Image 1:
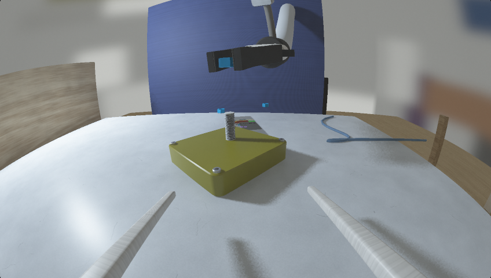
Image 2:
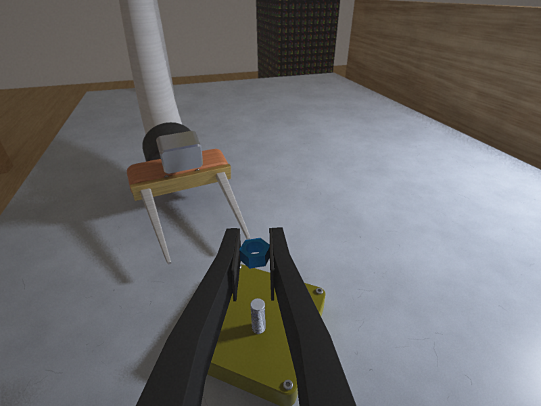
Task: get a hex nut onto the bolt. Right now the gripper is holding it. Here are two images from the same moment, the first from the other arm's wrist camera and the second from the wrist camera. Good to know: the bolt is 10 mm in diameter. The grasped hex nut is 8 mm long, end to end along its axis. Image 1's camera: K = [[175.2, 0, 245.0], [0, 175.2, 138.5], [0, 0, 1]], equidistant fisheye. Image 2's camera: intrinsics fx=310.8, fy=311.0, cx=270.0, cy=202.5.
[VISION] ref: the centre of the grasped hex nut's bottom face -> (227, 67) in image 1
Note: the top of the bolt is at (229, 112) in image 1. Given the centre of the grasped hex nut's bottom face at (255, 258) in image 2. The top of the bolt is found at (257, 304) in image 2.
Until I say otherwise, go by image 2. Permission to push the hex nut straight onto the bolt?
Yes. It's lined up and straight, so guide it straight on.
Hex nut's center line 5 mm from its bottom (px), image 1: (227, 61)
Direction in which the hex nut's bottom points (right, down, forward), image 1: [0.01, 0.93, 0.38]
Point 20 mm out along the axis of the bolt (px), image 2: (256, 284)
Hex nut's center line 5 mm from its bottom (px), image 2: (255, 251)
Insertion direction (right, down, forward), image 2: [0.01, 0.82, 0.57]
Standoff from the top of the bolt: 42.8 mm
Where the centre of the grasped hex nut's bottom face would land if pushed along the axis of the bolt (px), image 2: (257, 304)
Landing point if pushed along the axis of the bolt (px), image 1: (229, 112)
